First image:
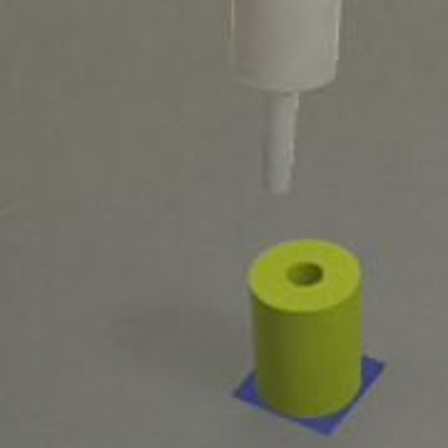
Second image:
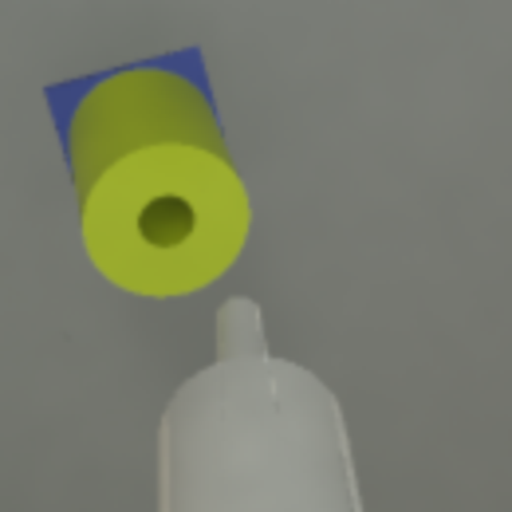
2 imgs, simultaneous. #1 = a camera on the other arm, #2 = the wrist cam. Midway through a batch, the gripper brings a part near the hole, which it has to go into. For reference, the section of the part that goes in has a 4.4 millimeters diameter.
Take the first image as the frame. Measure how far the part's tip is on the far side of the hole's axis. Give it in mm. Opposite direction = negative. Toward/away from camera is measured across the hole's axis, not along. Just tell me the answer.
-2.2

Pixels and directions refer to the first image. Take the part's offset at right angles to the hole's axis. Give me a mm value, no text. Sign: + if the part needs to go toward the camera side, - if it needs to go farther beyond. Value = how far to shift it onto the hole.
-2.2

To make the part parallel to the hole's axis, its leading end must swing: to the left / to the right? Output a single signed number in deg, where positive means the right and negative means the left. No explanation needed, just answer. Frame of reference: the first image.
5

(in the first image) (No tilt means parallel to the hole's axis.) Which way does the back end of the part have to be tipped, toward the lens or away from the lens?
Toward the lens

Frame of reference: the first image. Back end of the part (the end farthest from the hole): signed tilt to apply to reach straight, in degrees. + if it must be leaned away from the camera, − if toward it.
-5°
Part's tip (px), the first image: (276, 186)
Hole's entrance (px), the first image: (304, 274)
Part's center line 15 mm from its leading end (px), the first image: (281, 87)
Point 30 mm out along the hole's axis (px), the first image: (298, 95)
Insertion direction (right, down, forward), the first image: [-0.01, 0.88, 0.48]
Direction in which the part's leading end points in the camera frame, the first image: [-0.08, 0.91, 0.40]
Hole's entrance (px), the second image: (166, 221)
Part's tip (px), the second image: (239, 314)
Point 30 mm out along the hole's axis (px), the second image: (215, 394)
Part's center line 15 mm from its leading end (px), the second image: (249, 415)
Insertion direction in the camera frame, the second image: [-0.17, -0.31, 0.94]
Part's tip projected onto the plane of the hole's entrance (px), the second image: (208, 225)
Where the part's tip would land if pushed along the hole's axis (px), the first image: (281, 285)

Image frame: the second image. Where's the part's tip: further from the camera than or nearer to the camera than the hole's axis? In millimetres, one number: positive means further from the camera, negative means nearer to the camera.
1.7

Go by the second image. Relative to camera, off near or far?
Far

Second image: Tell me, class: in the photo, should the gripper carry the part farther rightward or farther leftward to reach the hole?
It should carry it farther leftward.
